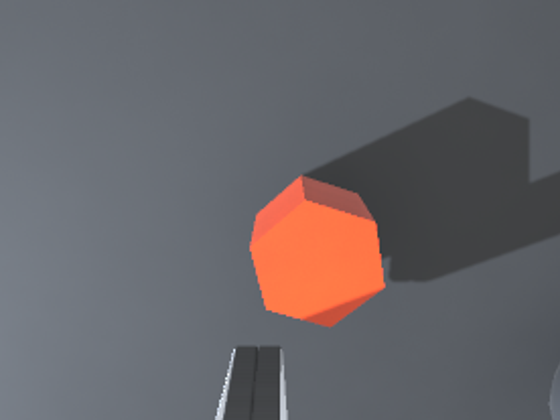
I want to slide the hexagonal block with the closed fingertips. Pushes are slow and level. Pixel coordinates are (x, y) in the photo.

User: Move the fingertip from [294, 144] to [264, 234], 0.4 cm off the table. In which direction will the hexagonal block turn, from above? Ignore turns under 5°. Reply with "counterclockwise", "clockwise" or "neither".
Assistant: counterclockwise
